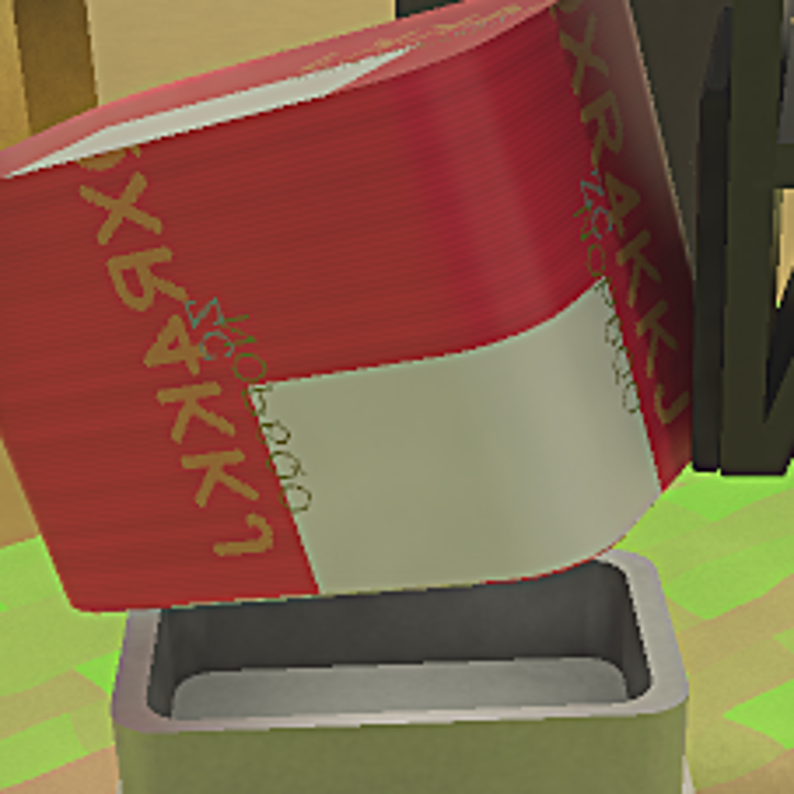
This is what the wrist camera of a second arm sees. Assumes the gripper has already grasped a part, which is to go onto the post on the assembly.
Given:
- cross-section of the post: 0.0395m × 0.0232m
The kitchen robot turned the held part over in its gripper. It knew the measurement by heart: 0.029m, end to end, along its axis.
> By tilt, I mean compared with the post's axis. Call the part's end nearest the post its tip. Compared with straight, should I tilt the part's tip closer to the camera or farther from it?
Farther from the camera.
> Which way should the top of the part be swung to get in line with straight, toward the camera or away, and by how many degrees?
Toward the camera, 8.4°
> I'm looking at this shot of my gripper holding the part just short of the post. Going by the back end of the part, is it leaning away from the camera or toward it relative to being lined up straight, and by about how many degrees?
Away from the camera, 8.4°
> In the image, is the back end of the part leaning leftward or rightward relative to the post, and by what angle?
Leftward, 15.3°
